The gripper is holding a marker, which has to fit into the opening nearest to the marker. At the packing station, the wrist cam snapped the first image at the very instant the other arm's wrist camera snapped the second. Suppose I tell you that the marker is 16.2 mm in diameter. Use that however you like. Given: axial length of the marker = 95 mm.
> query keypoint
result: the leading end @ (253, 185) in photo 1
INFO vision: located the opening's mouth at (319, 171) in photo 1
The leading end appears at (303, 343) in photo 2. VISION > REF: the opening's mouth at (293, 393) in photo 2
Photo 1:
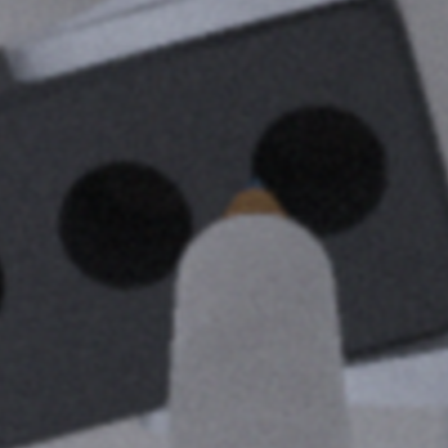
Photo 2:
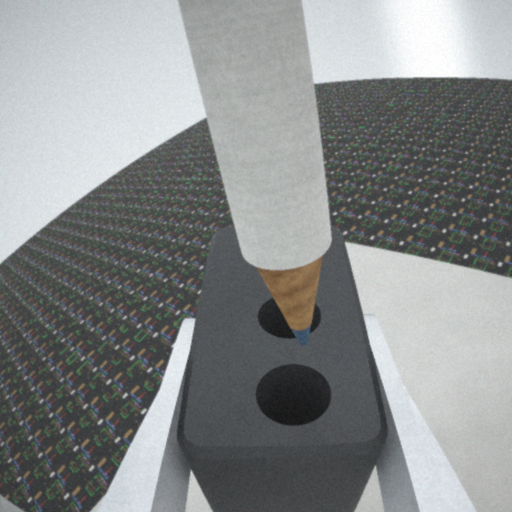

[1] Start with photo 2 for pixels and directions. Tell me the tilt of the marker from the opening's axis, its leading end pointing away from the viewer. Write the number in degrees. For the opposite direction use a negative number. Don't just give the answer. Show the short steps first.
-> If it were straight, the marker would be seen about 42° from end-on
It's seen about 42° from end-on
Its rear end leans 42 - 42 = 0°
So: 0

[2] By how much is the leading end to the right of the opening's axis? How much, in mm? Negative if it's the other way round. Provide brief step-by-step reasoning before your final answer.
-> Leading end at (303, 343), opening at (293, 393)
Gap along the axis ≈ 8.6 mm
Pushed straight in, it lands at (302, 367)
Its miss has a component of 8.5 px to the right
Scale that way ≈ 4.3 px/mm
Offset = 8.5 / 4.3 = 2.0 mm
So: +2.0

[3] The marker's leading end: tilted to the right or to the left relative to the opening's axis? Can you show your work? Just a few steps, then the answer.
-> Leading end at (303, 343)
50 mm back along its center line: (263, 118)
If it were straight, that would be at (309, 114)
The difference has a component of 46.4 px to the left
At about 6.76 px/mm, that's 46.4 / 6.76 = 6.9 mm
Its rear end leans asin(6.9 / 50) = 8° that way, so its leading end points to the right
So: right

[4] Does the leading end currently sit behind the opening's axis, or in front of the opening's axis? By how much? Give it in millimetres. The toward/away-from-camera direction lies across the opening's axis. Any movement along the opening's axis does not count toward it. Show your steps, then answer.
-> Photo 2: leading end at (303, 343), opening at (293, 393)
Photo 1: leading end at (253, 185), opening at (319, 171)
Let g be the gap along the axis, d the offset away from photo 2's camera, and s the offset to the right in photo 2
s ≈ 2.0 mm
In photo 2 it looks 11.1 mm out along the axis: 0.57 g + 0.82 d - 0.02 s = 11.1
In photo 1 it looks -7.9 mm across the axis (right is positive): -0.98 d - 0.2 s = -7.9
Solving: g = 8.5 mm, d = 7.7 mm
So: behind, 7.7 mm
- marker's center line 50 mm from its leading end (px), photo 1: (257, 391)
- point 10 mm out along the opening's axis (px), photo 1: (319, 191)
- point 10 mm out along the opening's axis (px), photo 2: (293, 365)
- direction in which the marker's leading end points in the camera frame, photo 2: [0.15, 0.70, 0.70]
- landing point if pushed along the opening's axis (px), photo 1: (255, 168)

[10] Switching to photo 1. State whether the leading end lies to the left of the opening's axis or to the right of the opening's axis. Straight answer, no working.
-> left

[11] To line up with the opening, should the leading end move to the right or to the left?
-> right
